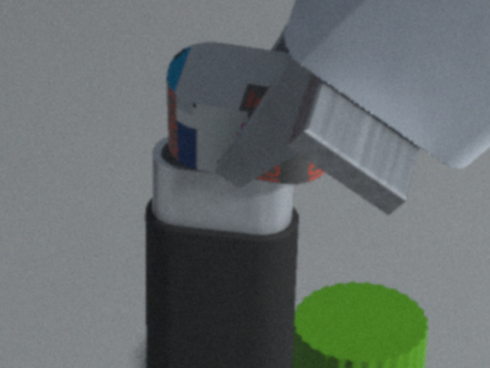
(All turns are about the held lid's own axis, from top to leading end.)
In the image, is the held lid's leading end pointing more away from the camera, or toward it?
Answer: away
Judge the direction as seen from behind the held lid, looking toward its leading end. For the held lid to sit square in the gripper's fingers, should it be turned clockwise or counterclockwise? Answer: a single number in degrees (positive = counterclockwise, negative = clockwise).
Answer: 0
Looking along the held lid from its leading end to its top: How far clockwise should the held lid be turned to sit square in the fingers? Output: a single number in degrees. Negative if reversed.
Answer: 0
